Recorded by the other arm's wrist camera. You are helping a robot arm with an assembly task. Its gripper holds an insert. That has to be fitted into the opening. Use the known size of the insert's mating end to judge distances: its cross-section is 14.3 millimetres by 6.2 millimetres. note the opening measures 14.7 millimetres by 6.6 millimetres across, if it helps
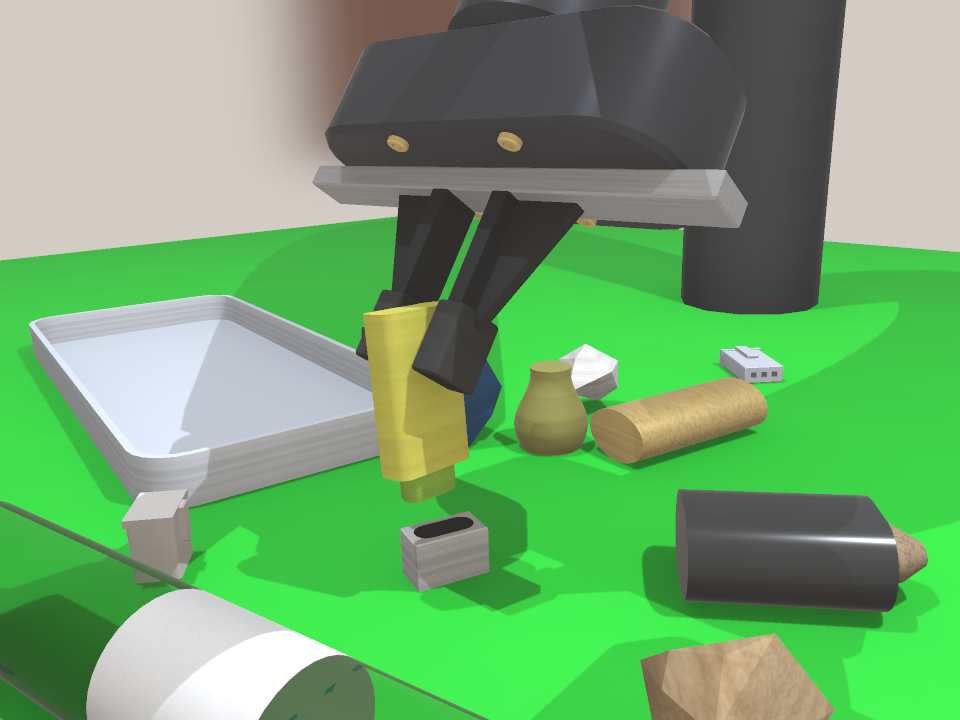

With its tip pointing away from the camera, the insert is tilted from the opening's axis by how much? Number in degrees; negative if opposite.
-6
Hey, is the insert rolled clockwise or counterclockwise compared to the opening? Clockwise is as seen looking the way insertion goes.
counterclockwise
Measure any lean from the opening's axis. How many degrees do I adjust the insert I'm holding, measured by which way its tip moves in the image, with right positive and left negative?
-3°
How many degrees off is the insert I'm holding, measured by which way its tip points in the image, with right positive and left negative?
3°
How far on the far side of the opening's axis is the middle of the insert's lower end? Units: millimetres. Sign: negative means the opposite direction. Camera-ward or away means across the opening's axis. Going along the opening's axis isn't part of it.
-4.9
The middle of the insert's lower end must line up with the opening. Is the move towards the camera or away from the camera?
away
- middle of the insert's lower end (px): (429, 493)
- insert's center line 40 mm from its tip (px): (411, 316)
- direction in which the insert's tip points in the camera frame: [0.09, 0.98, 0.17]
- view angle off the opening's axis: 63°
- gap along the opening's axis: 11.2 mm
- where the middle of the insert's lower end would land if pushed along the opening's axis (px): (431, 538)
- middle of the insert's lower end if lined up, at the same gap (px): (441, 483)
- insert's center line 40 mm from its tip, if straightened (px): (420, 319)
